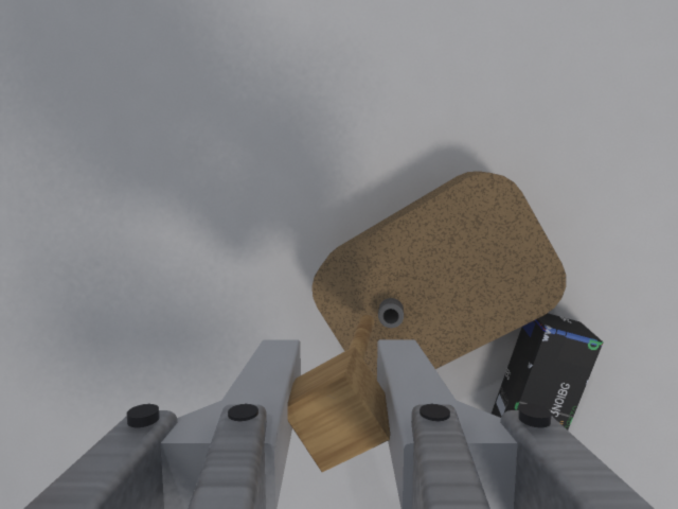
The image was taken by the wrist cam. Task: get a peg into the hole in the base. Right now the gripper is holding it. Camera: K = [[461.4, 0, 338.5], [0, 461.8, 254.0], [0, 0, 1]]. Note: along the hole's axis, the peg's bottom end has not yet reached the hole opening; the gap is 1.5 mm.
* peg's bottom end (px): (366,321)
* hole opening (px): (390,316)
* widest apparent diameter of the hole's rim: 16 px
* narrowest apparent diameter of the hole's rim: 15 px
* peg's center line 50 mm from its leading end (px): (339,404)
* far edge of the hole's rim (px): (390,323)
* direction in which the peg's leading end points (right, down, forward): [0.16, -0.18, 0.97]
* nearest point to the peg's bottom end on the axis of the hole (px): (390,317)
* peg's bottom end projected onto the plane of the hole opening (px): (367,320)
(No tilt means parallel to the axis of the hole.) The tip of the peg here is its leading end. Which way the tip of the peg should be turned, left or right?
It should be turned to the left.
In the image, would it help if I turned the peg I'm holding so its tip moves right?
No
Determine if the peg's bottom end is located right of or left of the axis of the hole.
left
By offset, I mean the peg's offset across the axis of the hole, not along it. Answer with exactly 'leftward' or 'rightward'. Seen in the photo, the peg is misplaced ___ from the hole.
leftward
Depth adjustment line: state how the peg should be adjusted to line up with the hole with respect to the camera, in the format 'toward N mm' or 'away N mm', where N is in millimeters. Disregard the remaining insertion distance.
toward 2.2 mm
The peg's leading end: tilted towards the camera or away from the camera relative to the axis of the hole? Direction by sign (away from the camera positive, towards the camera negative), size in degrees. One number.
1
